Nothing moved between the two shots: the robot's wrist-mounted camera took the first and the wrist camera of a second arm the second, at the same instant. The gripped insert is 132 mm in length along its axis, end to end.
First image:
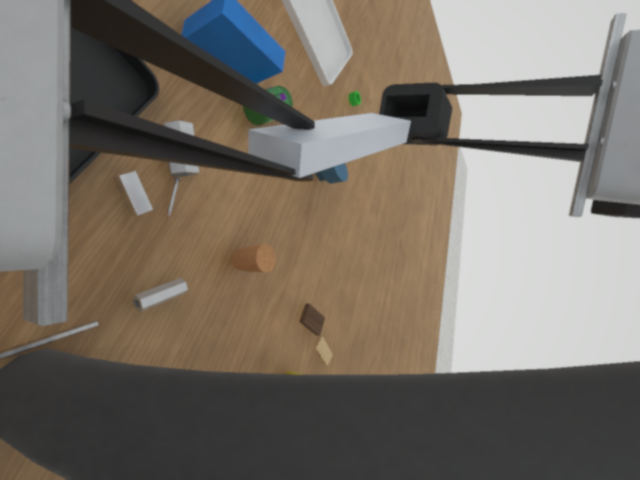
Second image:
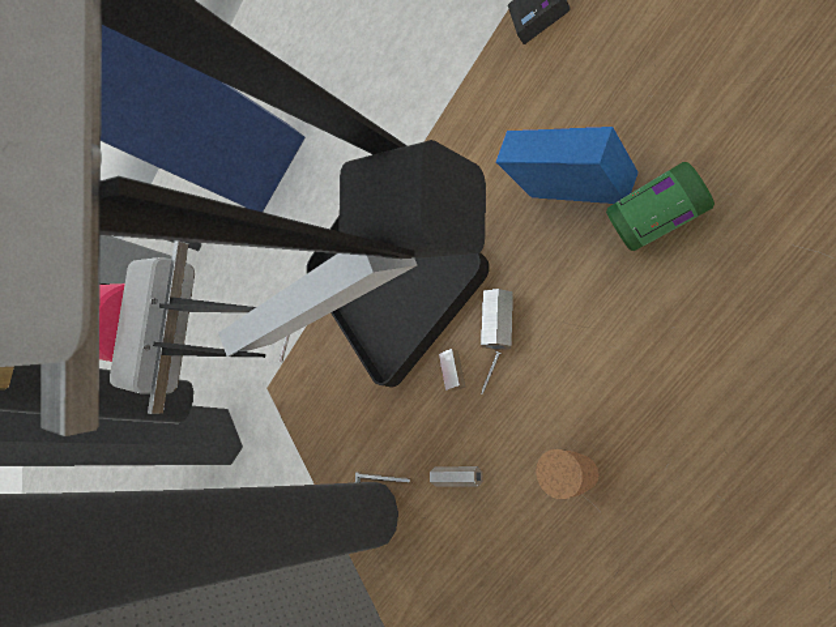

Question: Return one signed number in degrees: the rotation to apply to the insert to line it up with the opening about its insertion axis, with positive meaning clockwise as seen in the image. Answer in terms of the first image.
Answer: -10
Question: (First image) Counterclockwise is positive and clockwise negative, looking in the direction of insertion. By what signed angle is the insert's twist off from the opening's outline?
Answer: -10°
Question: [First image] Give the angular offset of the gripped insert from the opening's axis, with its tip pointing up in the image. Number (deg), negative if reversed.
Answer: 19
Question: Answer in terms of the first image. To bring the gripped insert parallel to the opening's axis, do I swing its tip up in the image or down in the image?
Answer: Down
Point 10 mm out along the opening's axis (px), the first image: [401, 101]
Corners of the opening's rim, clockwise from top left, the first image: [386, 95], [430, 94], [426, 116], [383, 116]
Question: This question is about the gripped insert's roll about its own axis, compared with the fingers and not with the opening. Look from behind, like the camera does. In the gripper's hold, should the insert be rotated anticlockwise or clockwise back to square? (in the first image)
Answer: It should be rotated anticlockwise by 19 degrees.
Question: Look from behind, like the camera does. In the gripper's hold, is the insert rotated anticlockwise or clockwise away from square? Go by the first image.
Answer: It's rotated clockwise by 19 degrees.
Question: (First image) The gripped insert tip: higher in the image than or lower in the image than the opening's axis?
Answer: Lower
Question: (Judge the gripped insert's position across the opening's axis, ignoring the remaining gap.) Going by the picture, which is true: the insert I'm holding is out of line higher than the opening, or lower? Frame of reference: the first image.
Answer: lower
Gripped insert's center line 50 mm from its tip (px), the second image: [324, 292]
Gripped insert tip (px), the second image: [390, 252]
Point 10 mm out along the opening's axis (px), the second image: [364, 213]
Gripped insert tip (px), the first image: [388, 127]
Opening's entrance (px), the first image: [405, 105]
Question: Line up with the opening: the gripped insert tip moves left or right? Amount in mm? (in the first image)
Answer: Right, 13 mm
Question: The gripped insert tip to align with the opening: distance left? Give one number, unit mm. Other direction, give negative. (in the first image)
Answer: -13
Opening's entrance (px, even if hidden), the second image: [381, 210]
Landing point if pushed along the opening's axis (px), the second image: [395, 252]
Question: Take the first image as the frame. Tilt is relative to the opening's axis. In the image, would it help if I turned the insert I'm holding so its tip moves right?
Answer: No
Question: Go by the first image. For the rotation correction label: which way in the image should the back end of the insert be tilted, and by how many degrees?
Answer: Right, 7°
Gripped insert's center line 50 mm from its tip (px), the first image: [356, 134]
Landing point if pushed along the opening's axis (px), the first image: [389, 128]
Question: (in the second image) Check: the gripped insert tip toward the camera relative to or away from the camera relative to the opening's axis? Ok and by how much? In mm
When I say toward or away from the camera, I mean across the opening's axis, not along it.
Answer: Away, 6 mm
